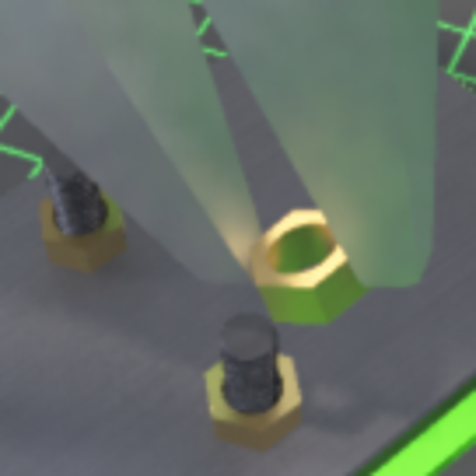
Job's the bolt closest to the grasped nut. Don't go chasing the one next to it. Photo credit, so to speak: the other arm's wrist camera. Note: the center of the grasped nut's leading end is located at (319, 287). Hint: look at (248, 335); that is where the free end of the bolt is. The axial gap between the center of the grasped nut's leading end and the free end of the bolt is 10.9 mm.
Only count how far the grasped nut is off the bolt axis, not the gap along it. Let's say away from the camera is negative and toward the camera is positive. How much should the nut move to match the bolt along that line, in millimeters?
-2.0 mm
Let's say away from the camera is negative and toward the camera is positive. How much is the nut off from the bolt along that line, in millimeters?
+2.0 mm
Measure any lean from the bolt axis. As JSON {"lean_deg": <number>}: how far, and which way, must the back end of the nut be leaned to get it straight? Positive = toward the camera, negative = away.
{"lean_deg": 13}
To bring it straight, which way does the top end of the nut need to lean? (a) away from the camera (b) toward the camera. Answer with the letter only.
b
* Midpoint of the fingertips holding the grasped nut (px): (315, 272)
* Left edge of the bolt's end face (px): (219, 336)
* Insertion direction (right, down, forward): [-0.03, 0.51, 0.86]
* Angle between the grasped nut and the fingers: 0°
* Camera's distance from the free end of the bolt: 12.6 cm
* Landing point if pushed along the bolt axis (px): (319, 350)
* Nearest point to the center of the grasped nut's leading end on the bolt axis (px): (243, 272)
